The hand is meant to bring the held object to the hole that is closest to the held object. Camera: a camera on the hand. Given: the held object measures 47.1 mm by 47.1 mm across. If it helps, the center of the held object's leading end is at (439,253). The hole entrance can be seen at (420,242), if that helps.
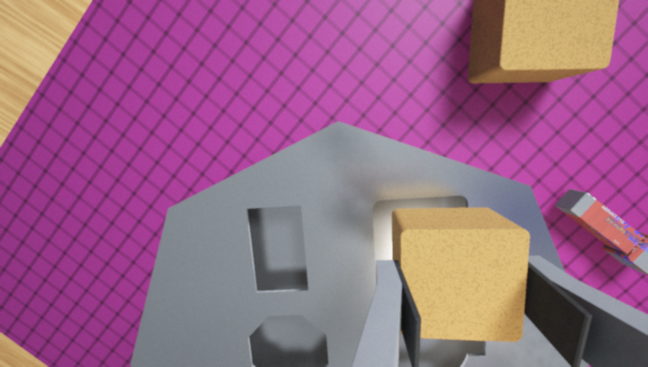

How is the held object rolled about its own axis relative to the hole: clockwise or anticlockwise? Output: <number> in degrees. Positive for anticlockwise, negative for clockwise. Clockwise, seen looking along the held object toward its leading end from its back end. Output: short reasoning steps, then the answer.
Across its leading end, its midline runs from (391,253) to (489,253)
Matched to the hole, that would run from (391,254) to (489,252)
So it's rolled about 1° clockwise
So: -1
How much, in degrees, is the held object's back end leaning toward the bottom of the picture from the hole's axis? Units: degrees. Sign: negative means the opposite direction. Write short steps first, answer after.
Leading end at (439,253)
30 mm back along its center line: (459,283)
If it were straight, that would be at (466,283)
The difference has a component of 0.6 px toward the bottom of the picture
At about 2.33 px/mm, that's 0.6 / 2.33 = 0.3 mm
Its back end leans asin(0.3 / 30) = 1° that way, so its leading end points toward the top of the picture
So: +1
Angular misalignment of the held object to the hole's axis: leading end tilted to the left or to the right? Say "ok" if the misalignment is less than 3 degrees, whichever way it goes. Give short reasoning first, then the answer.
Leading end at (439,253)
30 mm back along its center line: (459,283)
If it were straight, that would be at (466,283)
The difference has a component of 6.0 px to the left
At about 2.54 px/mm, that's 6.0 / 2.54 = 2.4 mm
Its back end leans asin(2.4 / 30) = 5° that way, so its leading end points to the right
So: Right
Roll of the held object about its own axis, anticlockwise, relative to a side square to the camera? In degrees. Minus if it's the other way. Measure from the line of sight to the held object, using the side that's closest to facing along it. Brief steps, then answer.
Across its leading end, its midline runs from (391,253) to (489,253)
Square to the camera, that would run from (398,275) to (483,229)
So it's rolled about 32° clockwise
So: -32
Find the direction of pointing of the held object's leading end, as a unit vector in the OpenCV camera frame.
[0.12, -0.17, 0.98]
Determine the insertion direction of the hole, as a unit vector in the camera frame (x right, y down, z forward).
[0.04, -0.16, 0.99]
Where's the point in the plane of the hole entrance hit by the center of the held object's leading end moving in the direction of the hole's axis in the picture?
(431,243)
